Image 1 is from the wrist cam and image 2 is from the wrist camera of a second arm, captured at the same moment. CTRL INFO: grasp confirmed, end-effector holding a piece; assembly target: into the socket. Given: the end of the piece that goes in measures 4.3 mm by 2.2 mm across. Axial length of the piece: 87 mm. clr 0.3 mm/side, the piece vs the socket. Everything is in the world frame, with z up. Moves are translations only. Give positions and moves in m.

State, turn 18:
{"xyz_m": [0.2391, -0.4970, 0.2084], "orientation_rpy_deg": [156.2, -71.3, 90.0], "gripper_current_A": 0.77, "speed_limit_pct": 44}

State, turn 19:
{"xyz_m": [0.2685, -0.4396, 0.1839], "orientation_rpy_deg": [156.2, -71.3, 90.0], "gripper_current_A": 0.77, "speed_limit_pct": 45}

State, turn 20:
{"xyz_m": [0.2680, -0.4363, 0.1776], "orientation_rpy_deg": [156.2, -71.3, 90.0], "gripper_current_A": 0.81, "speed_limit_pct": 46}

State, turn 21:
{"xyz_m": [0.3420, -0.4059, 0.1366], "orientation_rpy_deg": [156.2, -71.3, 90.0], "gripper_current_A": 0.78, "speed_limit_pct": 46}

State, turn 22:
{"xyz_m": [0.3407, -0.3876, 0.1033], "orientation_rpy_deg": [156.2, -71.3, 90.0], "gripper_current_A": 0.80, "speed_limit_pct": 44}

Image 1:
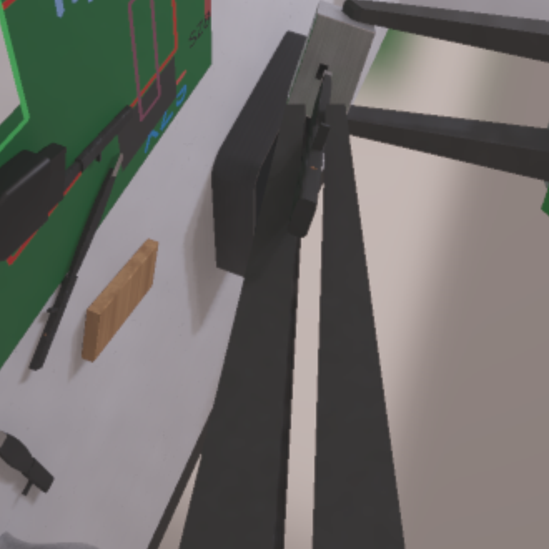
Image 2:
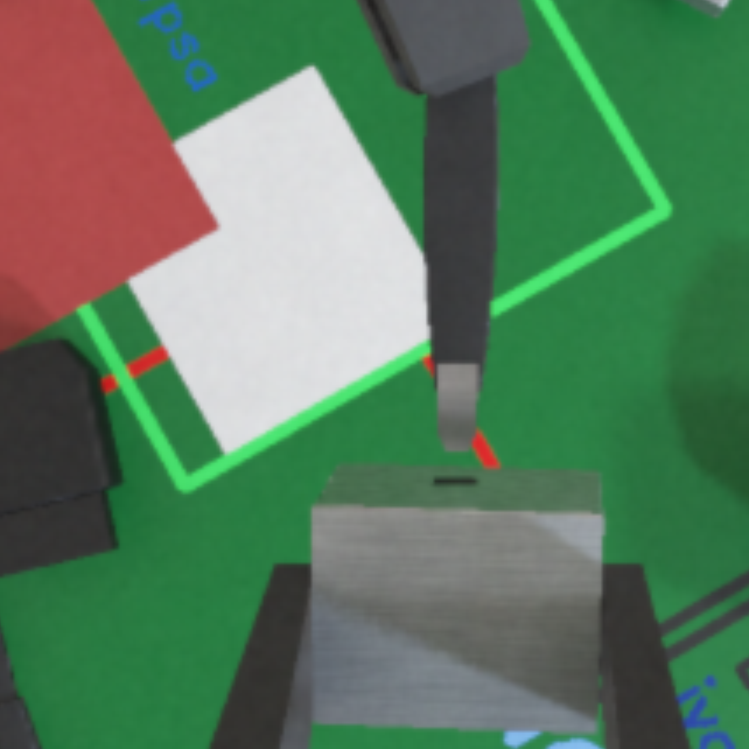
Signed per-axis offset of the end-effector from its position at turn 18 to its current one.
[0.1016, 0.1094, -0.1051]

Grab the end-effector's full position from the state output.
[0.3407, -0.3876, 0.1033]

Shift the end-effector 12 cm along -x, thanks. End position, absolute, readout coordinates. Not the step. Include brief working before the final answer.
Now at [0.3407, -0.3876, 0.1033]
Move by [-0.1200, 0.0000, 0.0000]
x: 0.3407 - 0.1200 = 0.2207
y: -0.3876 + 0.0000 = -0.3876
z: 0.1033 + 0.0000 = 0.1033
So: [0.2207, -0.3876, 0.1033]
